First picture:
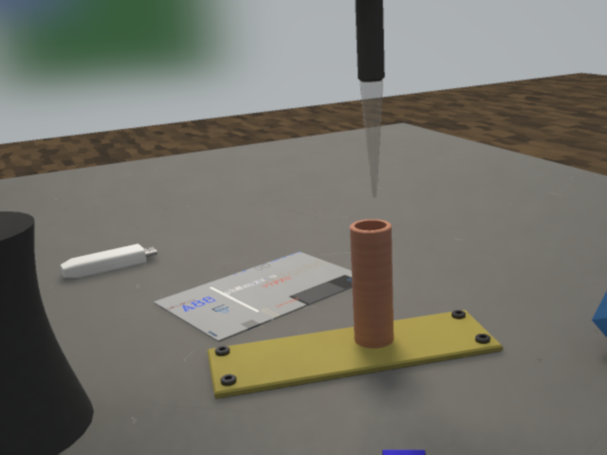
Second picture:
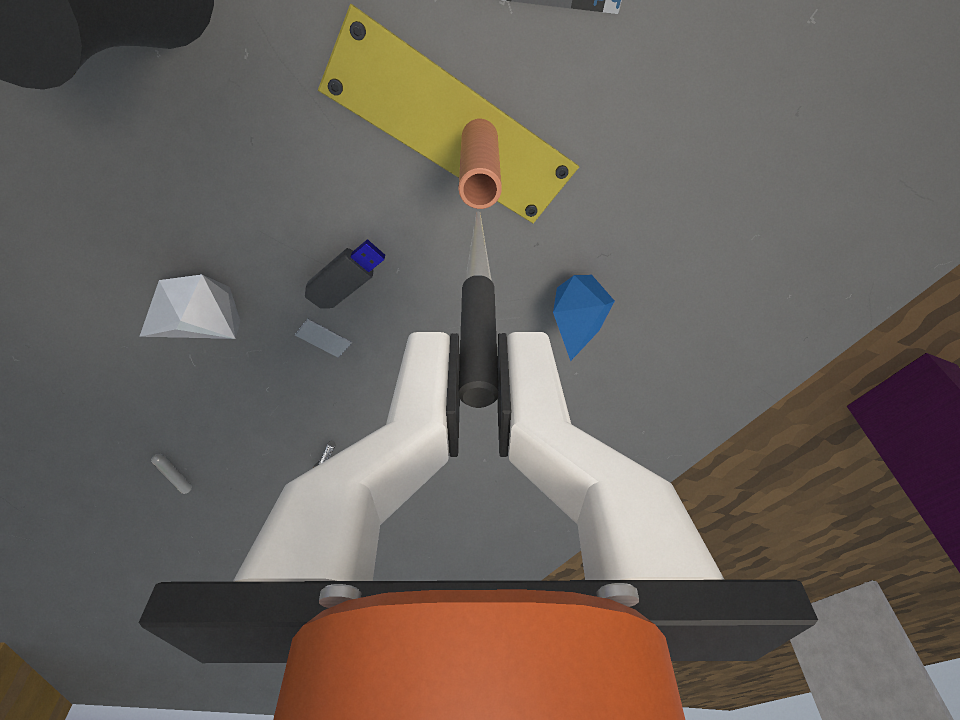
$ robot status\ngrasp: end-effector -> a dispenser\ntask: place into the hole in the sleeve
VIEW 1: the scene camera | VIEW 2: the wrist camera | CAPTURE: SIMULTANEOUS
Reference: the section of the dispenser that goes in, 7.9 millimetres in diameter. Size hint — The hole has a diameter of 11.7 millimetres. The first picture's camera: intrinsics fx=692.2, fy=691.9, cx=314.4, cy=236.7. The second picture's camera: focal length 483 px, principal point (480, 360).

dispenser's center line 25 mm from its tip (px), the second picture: (478, 255)
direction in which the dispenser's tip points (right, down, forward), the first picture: [0.06, 0.94, 0.33]
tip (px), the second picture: (478, 213)
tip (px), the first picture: (374, 196)
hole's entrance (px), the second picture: (480, 189)
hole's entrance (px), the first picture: (370, 225)
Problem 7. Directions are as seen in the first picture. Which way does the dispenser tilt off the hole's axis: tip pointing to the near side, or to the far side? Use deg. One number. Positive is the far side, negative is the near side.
0
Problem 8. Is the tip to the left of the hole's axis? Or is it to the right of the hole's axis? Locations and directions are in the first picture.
right
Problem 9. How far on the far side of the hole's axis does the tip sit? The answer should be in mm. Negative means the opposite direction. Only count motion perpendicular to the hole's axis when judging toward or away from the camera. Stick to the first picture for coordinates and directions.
-2.4
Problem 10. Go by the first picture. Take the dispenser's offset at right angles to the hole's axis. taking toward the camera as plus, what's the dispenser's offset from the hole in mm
+2.4 mm
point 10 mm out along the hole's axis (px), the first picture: (369, 198)
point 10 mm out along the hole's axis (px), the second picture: (480, 203)
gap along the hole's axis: 11.3 mm
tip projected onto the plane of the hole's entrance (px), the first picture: (375, 227)
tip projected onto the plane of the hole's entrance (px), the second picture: (478, 197)
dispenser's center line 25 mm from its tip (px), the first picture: (372, 126)
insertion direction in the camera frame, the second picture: [0.00, -0.72, 0.70]
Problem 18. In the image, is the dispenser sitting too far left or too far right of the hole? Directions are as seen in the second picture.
Left
